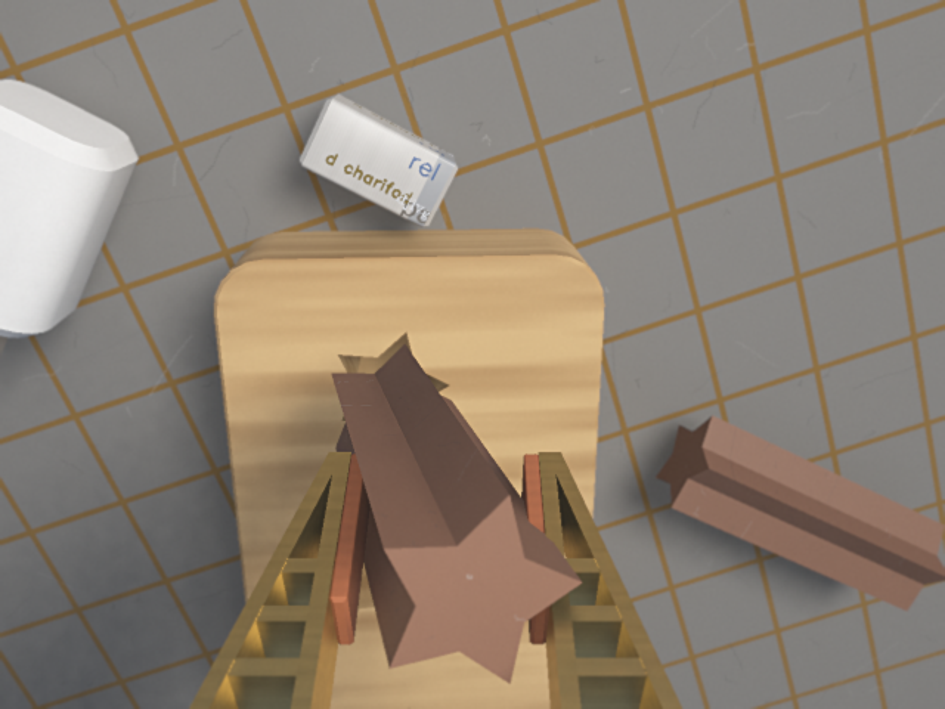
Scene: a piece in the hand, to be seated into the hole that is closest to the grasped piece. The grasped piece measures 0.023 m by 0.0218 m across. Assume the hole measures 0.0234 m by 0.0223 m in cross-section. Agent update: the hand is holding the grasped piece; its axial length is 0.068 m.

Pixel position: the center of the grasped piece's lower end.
x=387, y=405

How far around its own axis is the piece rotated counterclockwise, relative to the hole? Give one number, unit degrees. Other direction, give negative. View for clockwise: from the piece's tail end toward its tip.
0

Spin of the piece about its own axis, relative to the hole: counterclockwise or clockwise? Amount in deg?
0 deg

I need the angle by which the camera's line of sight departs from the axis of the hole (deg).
22 deg

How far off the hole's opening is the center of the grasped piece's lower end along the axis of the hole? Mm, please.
16 mm

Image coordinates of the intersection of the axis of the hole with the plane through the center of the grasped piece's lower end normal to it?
x=386, y=420

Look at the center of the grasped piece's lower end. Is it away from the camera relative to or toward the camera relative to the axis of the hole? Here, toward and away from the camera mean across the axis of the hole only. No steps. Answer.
toward

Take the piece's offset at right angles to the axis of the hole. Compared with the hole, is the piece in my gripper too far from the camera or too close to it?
It's too close to the camera.

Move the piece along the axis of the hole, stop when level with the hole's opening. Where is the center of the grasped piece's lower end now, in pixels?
x=389, y=373

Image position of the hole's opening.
x=389, y=387

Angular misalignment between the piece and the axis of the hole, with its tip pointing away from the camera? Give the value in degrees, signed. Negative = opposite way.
6

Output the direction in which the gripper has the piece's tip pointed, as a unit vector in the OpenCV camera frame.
[-0.23, -0.25, 0.94]

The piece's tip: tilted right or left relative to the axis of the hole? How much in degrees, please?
left, 9 deg

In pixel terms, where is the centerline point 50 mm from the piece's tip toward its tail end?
x=442, y=523
